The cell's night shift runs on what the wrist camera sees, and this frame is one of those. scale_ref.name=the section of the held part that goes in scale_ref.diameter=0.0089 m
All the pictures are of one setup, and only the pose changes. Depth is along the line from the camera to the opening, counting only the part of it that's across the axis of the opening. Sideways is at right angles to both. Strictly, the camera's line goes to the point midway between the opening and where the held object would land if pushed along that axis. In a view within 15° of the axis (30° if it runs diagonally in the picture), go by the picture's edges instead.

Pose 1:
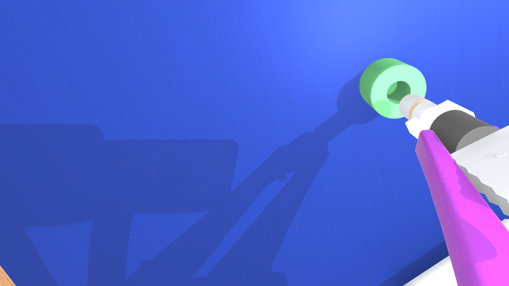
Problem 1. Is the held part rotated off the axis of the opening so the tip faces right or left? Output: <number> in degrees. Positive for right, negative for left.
-1
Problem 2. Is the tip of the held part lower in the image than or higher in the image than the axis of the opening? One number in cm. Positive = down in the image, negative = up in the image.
+0.18
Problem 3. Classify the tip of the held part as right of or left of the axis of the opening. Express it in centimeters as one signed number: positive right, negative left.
+0.03
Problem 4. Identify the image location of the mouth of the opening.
(398, 92)
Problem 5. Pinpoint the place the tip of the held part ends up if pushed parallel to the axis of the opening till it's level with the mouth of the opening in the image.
(398, 97)

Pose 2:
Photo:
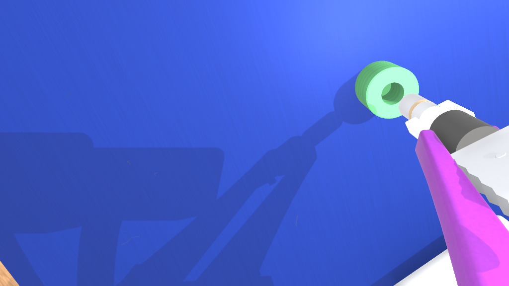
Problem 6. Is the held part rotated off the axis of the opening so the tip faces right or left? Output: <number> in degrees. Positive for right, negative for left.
0
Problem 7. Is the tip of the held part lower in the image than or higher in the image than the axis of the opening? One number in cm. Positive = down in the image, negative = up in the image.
0.00
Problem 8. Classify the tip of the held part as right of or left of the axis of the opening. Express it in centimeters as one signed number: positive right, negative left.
-0.01
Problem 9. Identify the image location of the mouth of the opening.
(392, 93)
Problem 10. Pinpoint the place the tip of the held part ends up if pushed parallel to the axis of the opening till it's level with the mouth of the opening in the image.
(392, 93)

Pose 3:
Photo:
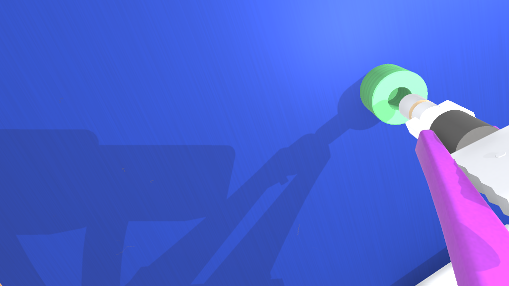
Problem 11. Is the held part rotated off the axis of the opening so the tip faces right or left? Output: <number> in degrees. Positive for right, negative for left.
0
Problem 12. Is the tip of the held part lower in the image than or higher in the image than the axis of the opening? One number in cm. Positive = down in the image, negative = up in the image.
-0.01
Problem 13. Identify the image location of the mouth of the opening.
(400, 98)
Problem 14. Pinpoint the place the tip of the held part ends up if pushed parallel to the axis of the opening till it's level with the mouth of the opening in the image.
(400, 98)

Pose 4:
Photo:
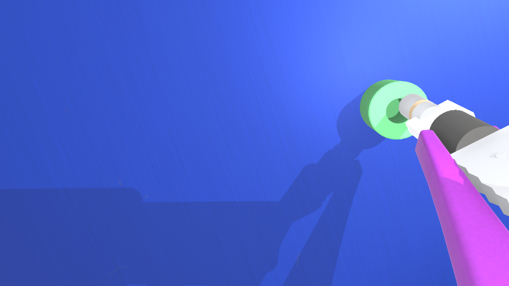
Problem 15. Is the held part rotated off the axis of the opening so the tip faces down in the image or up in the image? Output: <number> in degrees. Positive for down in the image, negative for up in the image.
-7
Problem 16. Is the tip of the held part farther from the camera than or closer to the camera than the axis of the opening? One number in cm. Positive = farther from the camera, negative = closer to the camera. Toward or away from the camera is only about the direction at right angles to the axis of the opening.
+0.27
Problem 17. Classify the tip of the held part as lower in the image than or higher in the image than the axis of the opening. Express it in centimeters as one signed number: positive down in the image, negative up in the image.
-0.33
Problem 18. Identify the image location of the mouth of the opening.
(398, 111)
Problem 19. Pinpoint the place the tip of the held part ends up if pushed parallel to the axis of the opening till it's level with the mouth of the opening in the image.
(409, 105)

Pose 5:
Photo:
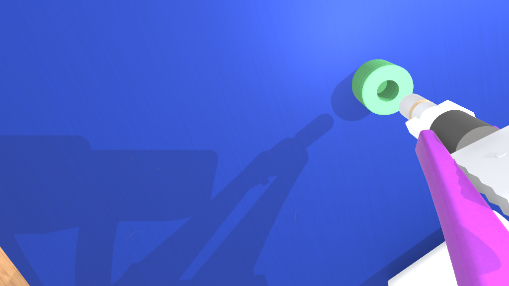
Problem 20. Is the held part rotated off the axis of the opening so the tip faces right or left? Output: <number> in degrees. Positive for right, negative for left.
0
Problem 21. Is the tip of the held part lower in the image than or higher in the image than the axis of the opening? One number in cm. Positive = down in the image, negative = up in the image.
0.00
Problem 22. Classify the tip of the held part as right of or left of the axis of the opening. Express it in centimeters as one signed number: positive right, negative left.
0.00
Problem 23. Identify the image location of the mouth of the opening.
(387, 90)
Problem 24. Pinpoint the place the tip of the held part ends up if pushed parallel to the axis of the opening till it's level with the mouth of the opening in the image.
(387, 90)
